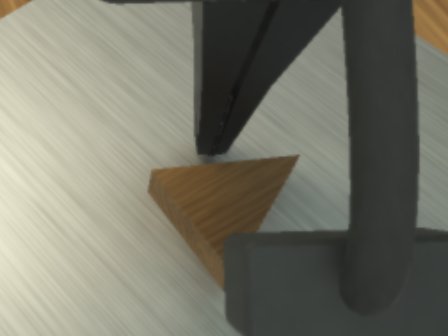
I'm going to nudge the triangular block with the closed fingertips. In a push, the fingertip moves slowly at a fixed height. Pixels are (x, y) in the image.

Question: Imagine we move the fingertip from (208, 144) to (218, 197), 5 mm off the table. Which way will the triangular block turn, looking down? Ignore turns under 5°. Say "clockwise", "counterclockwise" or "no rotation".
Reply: no rotation
